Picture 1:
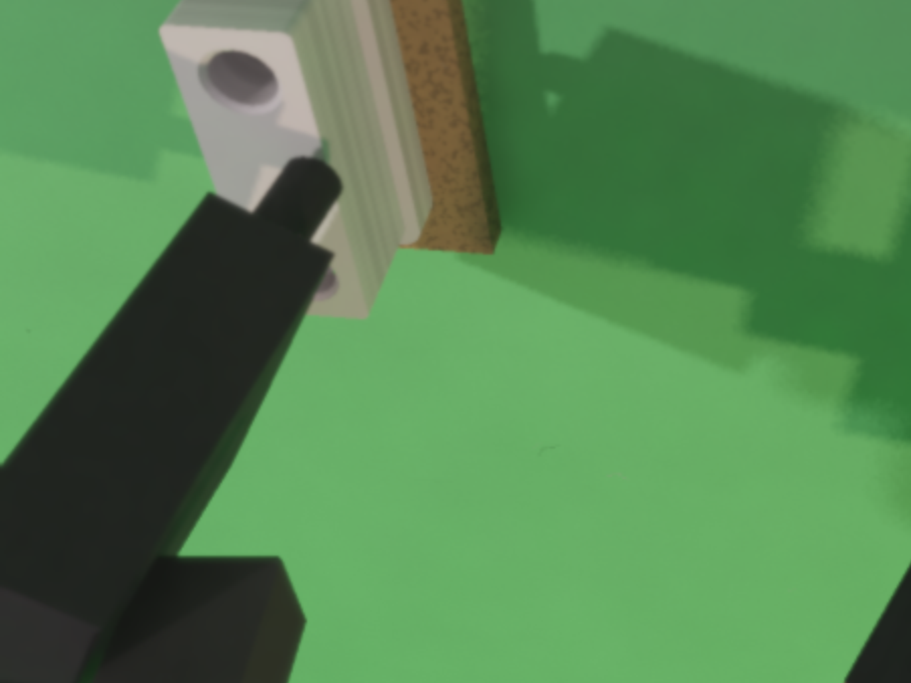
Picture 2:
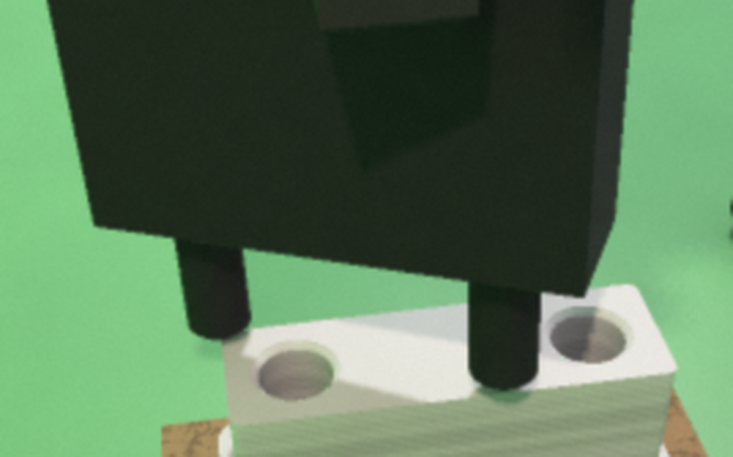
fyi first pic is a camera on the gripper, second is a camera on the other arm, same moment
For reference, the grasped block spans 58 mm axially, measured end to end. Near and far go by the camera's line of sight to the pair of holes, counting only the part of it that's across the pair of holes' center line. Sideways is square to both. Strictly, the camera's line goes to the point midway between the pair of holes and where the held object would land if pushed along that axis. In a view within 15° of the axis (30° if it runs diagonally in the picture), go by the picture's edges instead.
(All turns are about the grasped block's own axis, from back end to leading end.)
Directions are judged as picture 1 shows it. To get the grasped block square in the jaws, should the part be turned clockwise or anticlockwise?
Anticlockwise
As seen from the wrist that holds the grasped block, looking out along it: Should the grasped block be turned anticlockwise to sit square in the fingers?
Yes
